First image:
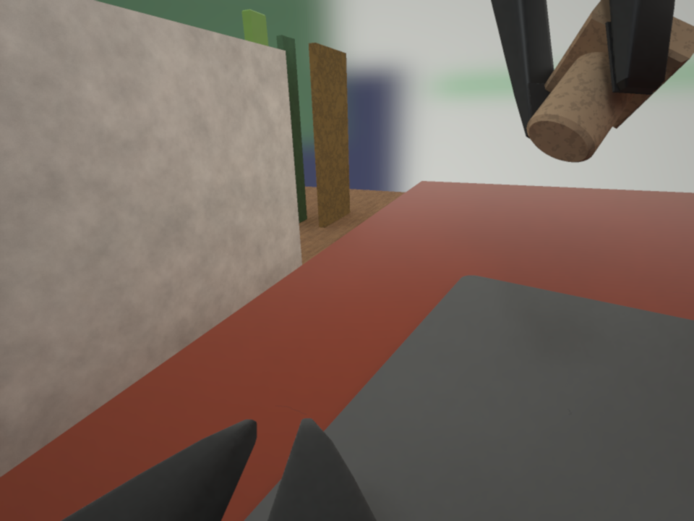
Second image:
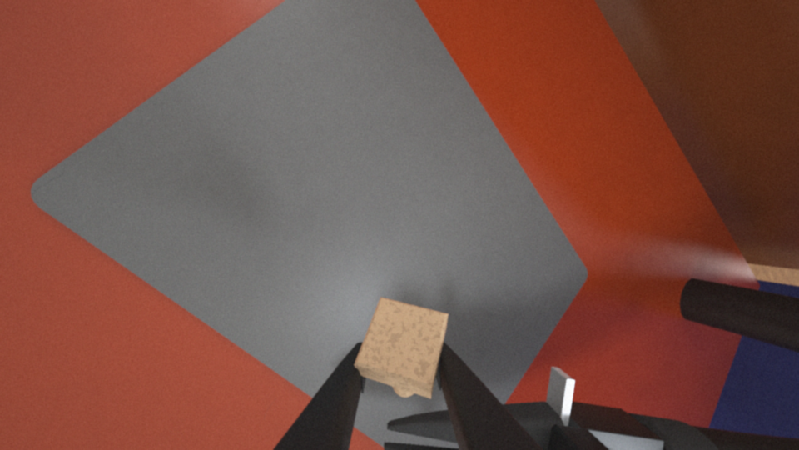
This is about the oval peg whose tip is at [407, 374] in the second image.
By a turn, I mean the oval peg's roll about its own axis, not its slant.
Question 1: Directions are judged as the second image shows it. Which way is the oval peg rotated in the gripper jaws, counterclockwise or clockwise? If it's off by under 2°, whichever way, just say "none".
Clockwise

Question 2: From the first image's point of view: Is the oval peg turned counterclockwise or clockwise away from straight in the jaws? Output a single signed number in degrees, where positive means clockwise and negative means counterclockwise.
-19

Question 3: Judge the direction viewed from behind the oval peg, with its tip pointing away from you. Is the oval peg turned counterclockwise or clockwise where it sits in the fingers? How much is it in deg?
Clockwise, 19°
